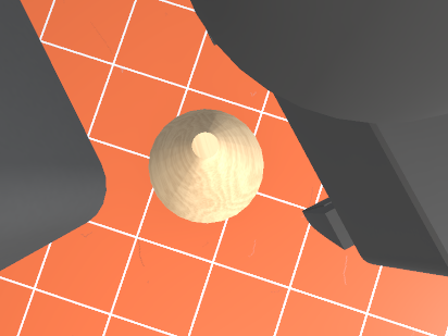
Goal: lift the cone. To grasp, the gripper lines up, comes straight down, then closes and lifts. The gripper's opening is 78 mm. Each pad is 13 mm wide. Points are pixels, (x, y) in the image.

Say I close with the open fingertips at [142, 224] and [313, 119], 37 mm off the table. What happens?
A finger catches its edge, and pushes it aside.
